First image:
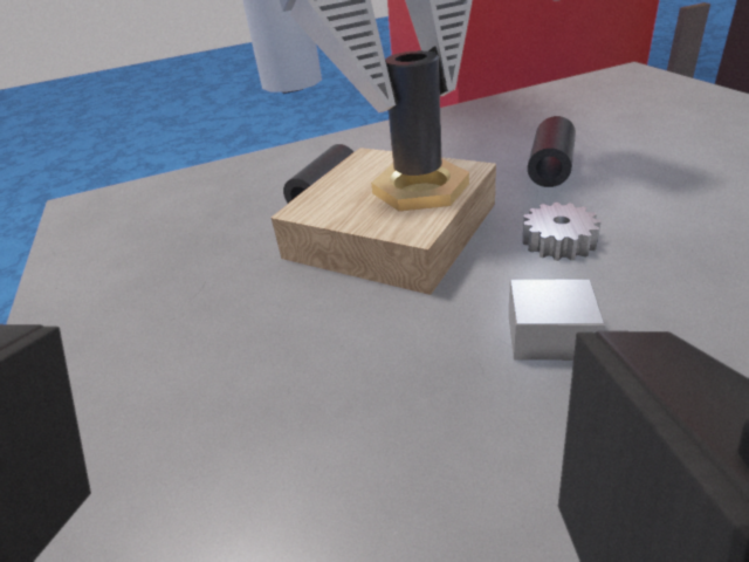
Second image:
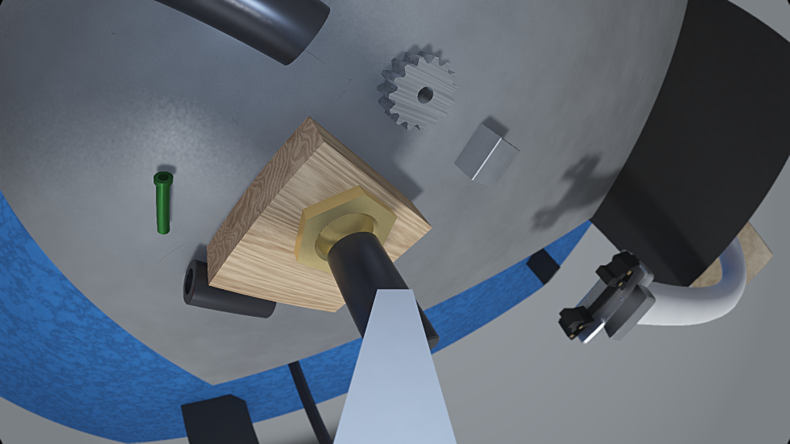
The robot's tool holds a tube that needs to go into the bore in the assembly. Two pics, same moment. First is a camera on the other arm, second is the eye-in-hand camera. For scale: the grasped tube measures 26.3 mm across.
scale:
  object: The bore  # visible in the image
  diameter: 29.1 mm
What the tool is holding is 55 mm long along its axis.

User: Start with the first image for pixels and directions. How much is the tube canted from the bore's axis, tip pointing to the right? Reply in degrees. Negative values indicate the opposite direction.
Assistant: 0

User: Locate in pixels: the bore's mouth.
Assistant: x=420, y=177

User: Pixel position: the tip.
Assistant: x=417, y=164

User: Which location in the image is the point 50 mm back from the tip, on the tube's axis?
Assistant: x=411, y=68

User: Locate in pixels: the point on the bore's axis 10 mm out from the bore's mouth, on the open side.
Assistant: x=419, y=160

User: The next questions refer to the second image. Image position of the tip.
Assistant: x=353, y=252

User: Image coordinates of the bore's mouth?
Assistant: x=347, y=239

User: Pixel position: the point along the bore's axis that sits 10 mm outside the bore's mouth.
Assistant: x=355, y=254

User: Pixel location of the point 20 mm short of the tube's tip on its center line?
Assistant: x=371, y=285

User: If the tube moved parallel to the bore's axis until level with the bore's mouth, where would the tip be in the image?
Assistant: x=347, y=240

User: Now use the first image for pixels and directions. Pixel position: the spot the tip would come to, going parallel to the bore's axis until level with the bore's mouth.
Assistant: x=418, y=177

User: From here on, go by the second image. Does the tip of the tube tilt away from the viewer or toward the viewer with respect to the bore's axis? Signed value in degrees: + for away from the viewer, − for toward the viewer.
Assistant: 0
